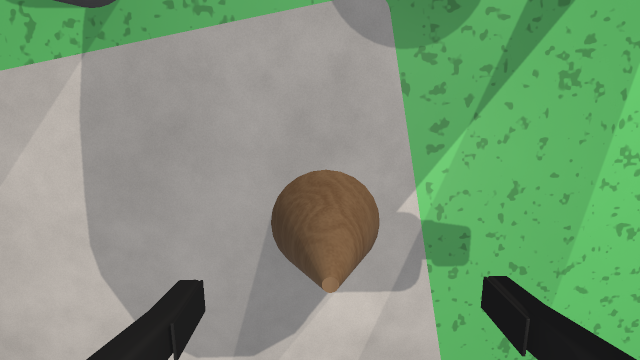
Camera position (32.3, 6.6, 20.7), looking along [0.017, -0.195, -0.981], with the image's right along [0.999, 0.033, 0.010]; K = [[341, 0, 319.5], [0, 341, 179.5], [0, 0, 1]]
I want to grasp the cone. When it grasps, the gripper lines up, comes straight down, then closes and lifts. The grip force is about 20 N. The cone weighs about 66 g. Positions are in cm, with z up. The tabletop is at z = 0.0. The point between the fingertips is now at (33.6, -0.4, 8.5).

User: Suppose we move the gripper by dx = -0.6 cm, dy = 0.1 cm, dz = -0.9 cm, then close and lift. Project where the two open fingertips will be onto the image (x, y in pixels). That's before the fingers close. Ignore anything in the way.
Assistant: (197, 282) and (458, 279)

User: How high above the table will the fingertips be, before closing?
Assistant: 7.6 cm

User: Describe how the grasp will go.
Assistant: It's held firmly, and lifts cleanly.

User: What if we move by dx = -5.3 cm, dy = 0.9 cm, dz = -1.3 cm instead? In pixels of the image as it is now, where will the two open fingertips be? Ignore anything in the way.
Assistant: (87, 257) and (346, 254)

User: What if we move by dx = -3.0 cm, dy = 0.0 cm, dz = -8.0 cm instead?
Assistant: (198, 226) and (373, 224)
